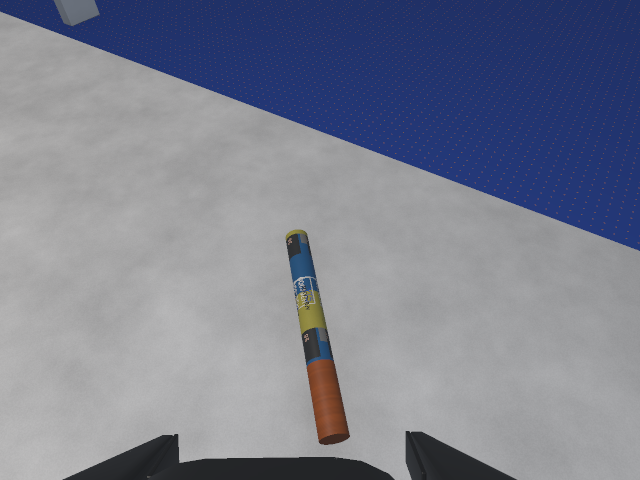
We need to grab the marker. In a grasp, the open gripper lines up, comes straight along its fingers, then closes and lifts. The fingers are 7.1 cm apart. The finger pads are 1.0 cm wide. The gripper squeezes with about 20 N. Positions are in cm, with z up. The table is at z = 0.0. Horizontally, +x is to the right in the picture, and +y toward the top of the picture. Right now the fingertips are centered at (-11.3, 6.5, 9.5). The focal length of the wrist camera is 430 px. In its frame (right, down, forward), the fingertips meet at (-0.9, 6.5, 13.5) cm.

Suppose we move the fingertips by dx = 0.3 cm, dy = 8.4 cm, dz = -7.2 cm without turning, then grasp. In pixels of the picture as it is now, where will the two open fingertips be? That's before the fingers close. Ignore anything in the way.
(248, 327) and (373, 325)

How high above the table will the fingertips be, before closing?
2.3 cm

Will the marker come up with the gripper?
No

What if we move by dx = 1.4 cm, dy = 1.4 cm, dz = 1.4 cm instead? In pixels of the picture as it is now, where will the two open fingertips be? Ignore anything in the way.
(221, 387) and (450, 384)

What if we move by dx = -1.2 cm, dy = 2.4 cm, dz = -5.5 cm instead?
(195, 427) and (354, 425)

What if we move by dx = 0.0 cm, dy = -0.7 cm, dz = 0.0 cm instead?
(174, 472) and (408, 469)

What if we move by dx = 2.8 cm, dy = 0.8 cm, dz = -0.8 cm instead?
(272, 431) and (482, 428)

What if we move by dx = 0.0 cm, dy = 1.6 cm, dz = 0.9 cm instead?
(182, 388) and (402, 385)

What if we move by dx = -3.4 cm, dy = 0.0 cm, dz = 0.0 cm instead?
(70, 449) and (295, 446)
